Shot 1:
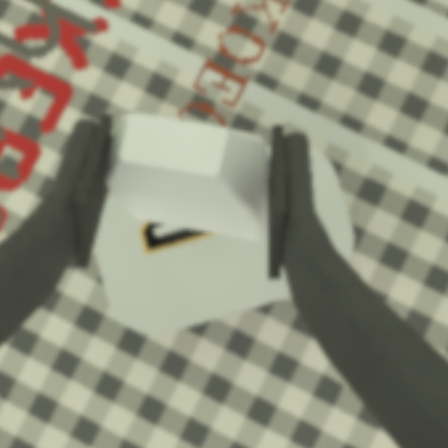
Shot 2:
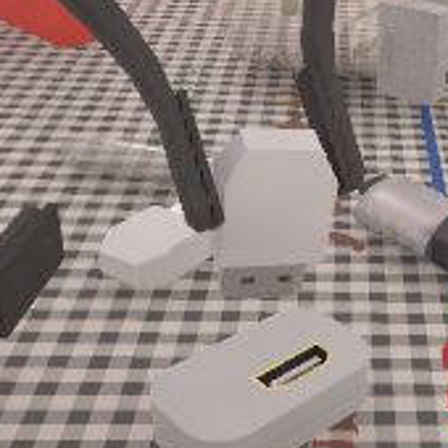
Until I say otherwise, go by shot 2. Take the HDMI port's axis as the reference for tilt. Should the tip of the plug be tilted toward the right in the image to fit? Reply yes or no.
yes
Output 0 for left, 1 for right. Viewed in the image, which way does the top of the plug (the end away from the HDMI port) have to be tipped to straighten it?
0
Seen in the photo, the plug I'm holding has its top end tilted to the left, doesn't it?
No
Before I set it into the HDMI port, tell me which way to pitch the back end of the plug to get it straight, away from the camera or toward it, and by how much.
Away from the camera by 8°
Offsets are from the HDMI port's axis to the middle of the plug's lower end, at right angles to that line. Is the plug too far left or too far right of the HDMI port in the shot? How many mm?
Left, 5.7 mm
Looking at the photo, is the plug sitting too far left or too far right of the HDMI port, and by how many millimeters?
Too far left, 5.7 mm
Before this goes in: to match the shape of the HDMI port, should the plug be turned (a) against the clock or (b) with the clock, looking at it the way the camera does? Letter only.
a
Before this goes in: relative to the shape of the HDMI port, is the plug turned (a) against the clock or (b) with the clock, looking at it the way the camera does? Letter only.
b
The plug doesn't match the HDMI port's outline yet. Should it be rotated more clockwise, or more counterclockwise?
It should be rotated more counterclockwise.
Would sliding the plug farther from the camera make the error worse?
No
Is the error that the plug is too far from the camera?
No
